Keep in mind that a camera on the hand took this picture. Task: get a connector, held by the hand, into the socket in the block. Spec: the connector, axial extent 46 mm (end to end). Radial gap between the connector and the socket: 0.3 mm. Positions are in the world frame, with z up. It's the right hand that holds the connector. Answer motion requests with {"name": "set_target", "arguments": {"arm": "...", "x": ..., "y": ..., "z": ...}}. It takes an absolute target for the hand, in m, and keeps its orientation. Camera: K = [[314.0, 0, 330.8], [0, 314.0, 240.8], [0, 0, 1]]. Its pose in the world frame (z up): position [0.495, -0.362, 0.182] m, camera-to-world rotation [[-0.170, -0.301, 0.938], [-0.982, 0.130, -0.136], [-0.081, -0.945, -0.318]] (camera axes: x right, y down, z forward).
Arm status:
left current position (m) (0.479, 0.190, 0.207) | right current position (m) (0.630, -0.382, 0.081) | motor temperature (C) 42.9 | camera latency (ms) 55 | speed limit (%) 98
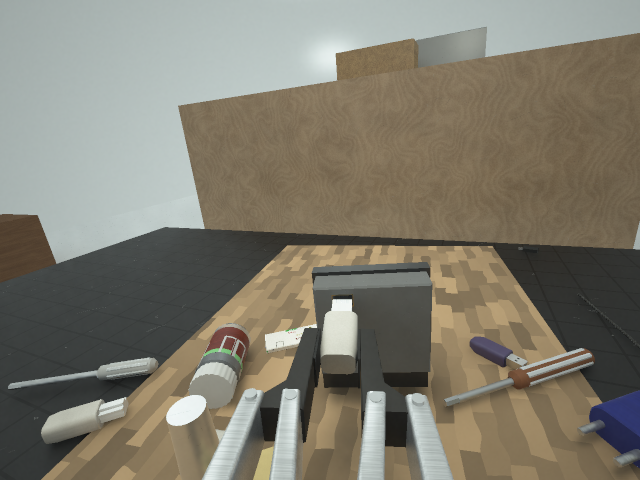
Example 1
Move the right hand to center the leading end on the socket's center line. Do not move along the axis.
{"name": "set_target", "arguments": {"arm": "right", "x": 0.630, "y": -0.382, "z": 0.081}}
